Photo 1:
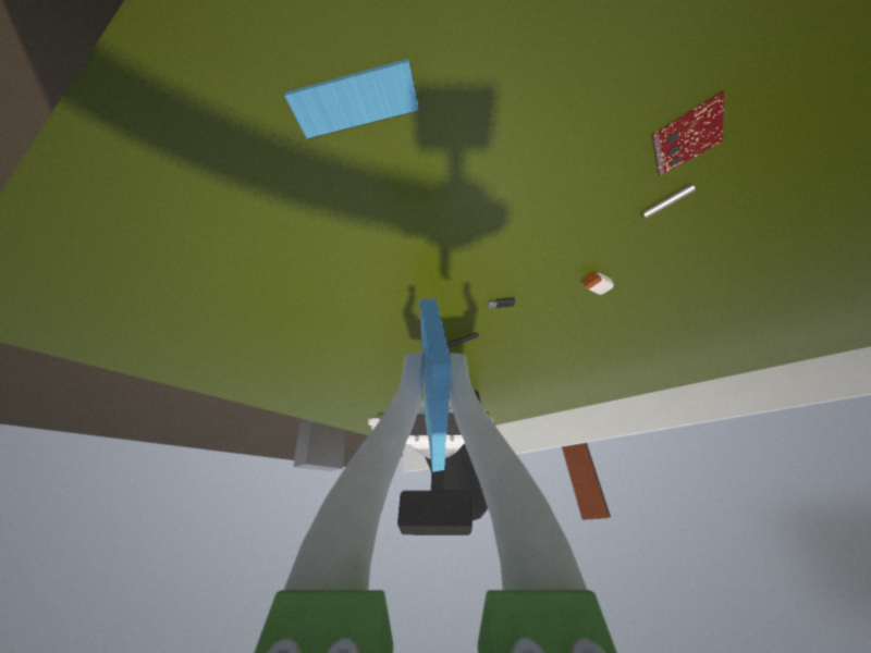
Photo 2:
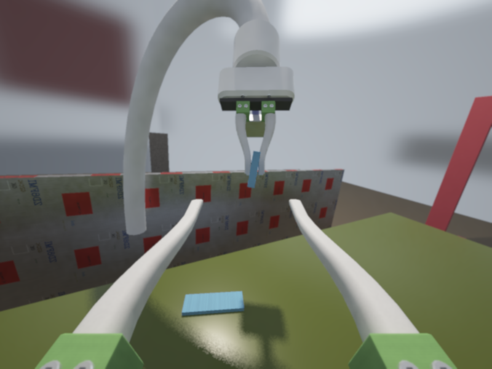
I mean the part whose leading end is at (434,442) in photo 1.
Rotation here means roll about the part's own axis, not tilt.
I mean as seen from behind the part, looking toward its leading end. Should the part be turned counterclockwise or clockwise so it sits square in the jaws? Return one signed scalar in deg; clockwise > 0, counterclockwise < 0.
9
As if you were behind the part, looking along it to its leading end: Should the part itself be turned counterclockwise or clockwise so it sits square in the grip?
clockwise
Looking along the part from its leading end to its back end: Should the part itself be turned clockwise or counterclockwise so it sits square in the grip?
counterclockwise
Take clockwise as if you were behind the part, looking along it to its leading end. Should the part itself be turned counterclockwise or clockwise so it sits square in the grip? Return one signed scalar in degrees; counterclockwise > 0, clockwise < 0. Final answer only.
-9
